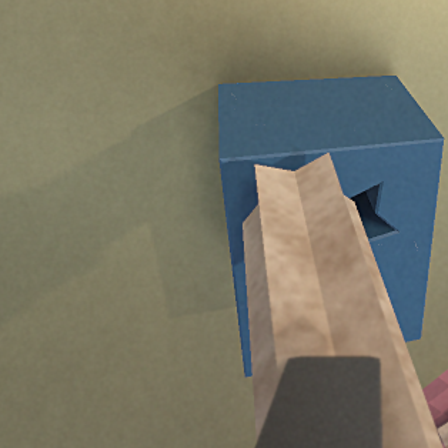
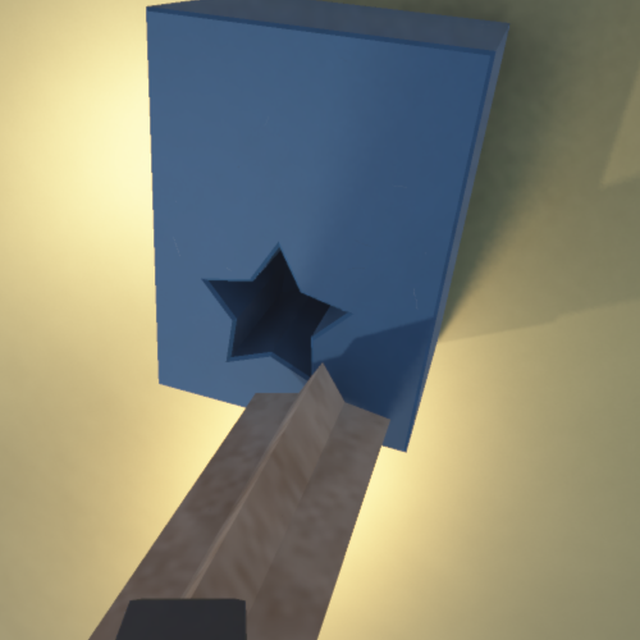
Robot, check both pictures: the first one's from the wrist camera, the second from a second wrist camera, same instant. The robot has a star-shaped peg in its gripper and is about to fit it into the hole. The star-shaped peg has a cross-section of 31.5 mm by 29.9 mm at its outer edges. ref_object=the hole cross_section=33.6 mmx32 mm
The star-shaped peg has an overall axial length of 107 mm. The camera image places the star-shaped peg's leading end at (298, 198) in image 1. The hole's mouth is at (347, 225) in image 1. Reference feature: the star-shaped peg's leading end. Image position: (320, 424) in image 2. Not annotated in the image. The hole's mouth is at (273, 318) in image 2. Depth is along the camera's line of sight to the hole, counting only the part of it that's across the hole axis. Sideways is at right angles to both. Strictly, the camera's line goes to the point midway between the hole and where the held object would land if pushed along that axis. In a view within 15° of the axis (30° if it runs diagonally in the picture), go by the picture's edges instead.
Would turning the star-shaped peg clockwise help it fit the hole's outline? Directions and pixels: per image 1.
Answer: Yes.
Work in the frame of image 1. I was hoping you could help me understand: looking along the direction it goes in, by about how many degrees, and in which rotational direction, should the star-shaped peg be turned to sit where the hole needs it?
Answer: 5° clockwise
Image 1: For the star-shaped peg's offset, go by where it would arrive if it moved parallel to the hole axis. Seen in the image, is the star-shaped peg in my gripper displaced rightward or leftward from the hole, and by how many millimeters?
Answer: Leftward, 11.5 mm
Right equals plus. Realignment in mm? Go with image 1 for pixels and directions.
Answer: 11.5 mm
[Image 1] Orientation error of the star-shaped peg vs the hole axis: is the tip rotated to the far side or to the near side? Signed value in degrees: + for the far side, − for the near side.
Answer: -2
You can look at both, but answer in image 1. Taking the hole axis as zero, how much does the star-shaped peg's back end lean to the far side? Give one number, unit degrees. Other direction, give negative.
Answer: 2
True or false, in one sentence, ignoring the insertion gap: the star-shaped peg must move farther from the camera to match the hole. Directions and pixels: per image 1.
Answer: True, it must move farther from the camera.
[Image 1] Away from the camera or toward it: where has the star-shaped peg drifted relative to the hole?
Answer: Toward it
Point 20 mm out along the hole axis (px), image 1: (361, 267)
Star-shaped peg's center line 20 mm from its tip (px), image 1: (308, 245)
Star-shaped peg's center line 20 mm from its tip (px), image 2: (292, 481)
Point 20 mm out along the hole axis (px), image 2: (239, 363)
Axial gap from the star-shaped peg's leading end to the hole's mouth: 0.0089 m
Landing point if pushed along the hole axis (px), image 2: (330, 402)
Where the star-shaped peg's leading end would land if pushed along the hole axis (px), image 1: (294, 181)
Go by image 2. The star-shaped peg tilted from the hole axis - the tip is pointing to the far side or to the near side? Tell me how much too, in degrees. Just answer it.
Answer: 2° to the far side
